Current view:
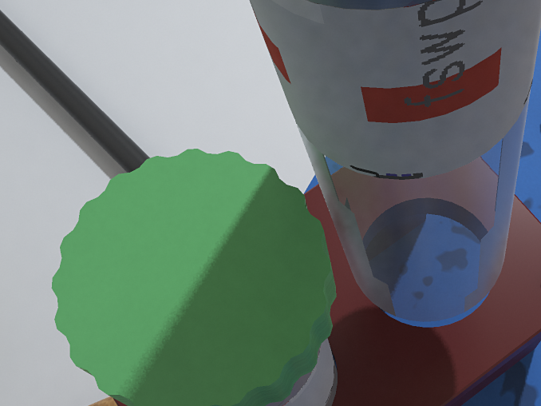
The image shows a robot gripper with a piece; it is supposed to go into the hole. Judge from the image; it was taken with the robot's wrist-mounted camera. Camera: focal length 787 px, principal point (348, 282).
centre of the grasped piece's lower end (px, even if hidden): (426, 248)
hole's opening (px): (427, 260)
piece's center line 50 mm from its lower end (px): (407, 74)
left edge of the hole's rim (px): (359, 252)
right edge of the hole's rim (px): (496, 269)
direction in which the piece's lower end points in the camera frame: [0.13, 0.32, 0.94]
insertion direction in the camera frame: [0.05, 0.32, 0.95]
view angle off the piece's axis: 22°
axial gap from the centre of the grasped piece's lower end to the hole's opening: 19.5 mm
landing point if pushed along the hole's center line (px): (421, 286)
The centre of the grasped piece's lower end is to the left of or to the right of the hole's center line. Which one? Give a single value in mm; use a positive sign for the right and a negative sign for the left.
-0.5
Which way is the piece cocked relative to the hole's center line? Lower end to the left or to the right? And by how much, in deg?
right, 5°
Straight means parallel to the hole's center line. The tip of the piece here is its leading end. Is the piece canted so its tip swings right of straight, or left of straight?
Right
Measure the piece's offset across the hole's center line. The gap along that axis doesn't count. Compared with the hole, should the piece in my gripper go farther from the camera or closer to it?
It should go farther from the camera.
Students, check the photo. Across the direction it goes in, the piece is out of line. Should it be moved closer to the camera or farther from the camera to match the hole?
Farther
